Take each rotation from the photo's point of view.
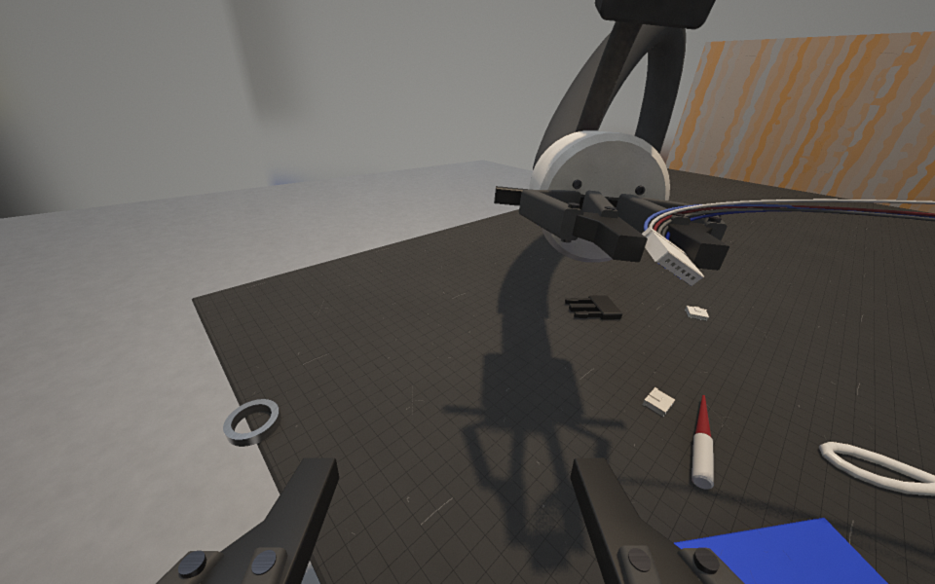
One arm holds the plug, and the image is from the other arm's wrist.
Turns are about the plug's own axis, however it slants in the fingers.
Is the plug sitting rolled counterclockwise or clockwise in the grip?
Clockwise
